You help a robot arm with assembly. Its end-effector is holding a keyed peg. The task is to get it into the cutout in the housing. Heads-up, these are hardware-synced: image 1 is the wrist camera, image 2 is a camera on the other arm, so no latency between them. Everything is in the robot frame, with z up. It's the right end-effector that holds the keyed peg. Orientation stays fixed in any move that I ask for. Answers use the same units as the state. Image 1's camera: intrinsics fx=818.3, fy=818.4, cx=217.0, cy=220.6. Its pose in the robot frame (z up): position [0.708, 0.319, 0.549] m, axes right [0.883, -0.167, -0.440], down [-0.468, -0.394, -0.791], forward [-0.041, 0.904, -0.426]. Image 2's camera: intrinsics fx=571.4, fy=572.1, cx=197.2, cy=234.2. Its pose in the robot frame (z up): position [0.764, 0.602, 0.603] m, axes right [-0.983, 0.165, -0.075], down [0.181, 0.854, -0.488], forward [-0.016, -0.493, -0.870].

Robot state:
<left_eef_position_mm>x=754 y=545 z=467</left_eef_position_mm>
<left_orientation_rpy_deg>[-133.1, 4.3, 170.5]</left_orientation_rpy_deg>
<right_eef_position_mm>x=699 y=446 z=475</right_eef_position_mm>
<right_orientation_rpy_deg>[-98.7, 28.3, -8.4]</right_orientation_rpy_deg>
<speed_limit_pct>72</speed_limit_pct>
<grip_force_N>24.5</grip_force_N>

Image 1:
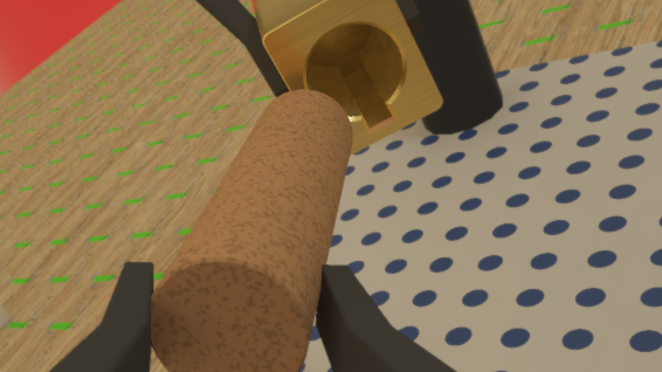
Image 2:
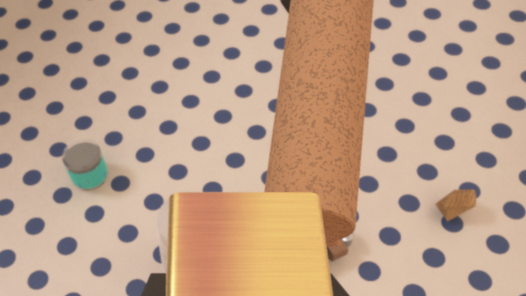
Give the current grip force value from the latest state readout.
24.5 N
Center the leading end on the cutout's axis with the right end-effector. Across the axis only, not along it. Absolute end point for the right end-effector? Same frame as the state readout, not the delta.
x=718 y=443 z=482
